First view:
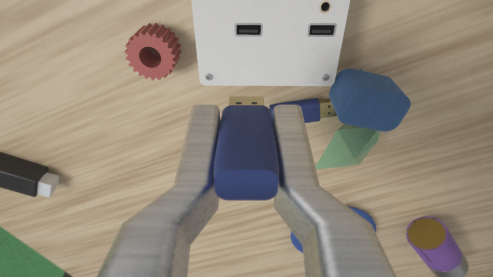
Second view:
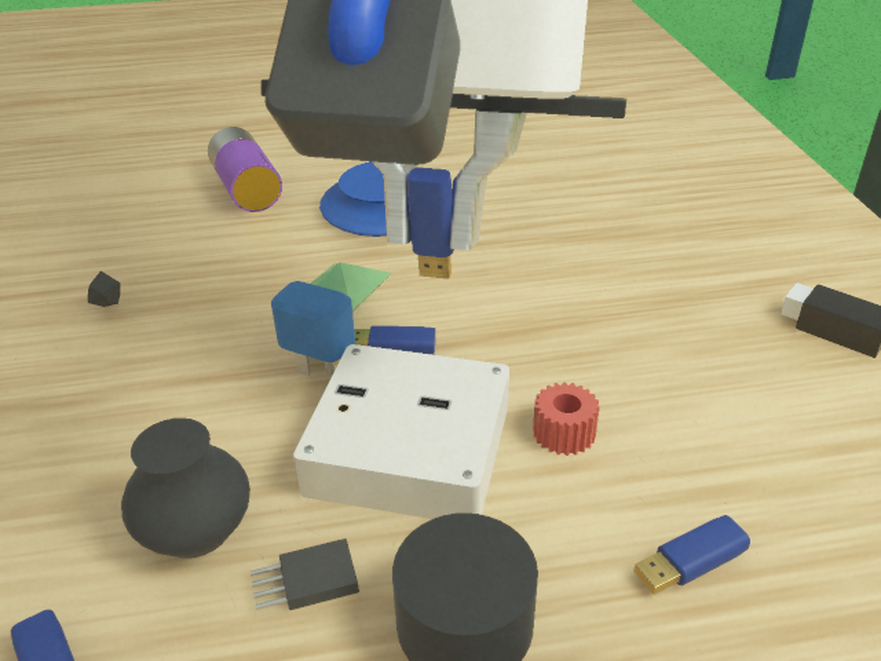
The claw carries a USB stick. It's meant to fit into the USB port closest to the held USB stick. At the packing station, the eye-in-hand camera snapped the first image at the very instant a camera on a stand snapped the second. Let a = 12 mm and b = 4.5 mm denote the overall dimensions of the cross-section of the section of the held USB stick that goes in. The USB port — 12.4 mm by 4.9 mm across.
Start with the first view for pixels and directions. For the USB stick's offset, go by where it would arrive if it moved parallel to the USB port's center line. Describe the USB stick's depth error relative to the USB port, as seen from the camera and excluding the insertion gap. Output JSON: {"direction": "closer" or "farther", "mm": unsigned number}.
{"direction": "farther", "mm": 7.3}
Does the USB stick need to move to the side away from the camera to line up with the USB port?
No
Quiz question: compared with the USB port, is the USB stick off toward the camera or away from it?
Away from it
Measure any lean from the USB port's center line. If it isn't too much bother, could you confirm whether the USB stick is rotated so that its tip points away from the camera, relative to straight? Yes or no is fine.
Yes
